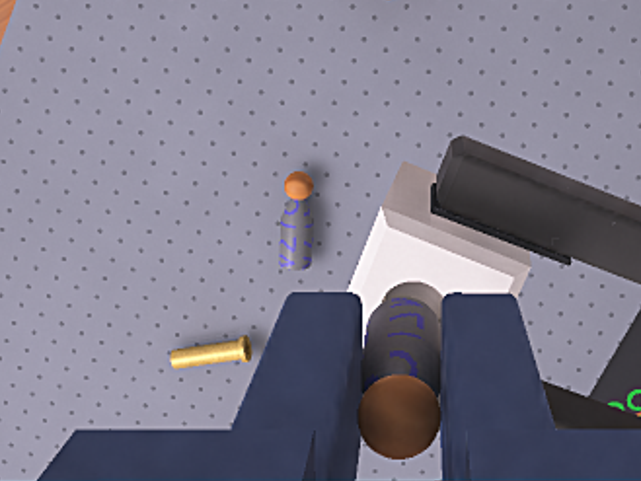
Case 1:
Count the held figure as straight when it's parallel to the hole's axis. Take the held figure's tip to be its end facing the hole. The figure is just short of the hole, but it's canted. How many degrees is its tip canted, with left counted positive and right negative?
+4°
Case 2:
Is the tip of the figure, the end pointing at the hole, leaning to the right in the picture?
No
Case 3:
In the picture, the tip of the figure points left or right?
left
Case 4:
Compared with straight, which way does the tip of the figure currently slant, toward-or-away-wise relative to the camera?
Away from the camera
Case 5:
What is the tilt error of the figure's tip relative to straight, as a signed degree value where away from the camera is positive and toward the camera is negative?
+2°
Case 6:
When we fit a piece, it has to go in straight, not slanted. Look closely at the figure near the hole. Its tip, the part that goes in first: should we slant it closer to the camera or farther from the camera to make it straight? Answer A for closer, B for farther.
A
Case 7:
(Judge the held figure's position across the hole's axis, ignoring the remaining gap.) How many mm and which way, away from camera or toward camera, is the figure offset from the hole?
5.1 mm toward the camera.
